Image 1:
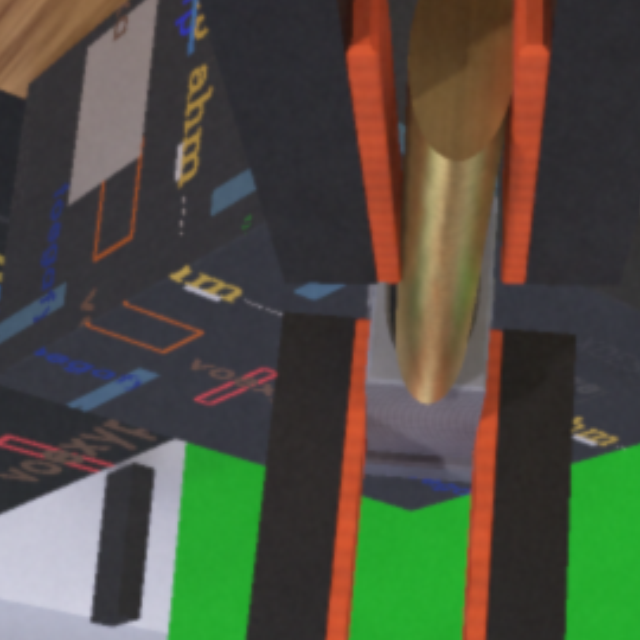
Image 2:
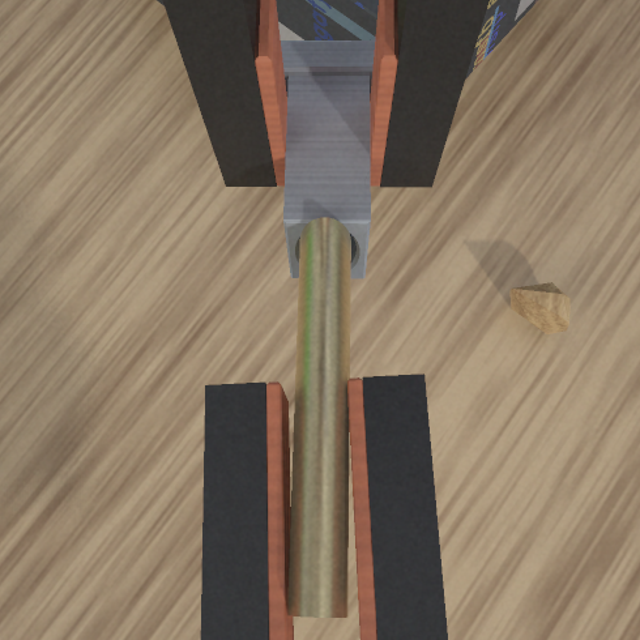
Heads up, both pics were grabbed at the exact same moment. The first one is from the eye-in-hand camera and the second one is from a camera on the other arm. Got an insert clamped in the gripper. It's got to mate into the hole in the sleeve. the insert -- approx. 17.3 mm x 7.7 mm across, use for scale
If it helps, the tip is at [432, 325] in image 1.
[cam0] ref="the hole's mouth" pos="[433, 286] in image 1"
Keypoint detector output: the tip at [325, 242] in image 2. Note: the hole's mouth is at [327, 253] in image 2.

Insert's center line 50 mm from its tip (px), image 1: [461, 67]
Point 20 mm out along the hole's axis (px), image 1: [440, 201]
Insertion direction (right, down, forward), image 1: [-0.02, 0.26, 0.97]
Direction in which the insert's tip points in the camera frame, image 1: [-0.02, 0.26, 0.97]
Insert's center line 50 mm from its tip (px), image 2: [318, 597]
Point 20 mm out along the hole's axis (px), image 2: [325, 377]
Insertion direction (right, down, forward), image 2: [0.02, -0.93, 0.36]
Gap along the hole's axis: 0.2 mm
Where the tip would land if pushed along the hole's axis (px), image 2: [325, 241]
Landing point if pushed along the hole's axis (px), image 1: [432, 326]
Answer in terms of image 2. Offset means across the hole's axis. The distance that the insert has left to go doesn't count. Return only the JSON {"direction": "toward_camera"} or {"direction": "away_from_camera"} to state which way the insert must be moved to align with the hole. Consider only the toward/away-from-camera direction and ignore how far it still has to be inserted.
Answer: {"direction": "away_from_camera"}
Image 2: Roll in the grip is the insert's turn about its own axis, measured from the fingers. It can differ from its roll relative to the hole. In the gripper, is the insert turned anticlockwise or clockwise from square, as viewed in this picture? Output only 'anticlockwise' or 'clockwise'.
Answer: clockwise
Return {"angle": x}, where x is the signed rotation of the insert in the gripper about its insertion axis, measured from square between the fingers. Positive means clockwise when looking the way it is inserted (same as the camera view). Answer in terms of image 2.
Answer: {"angle": 3}
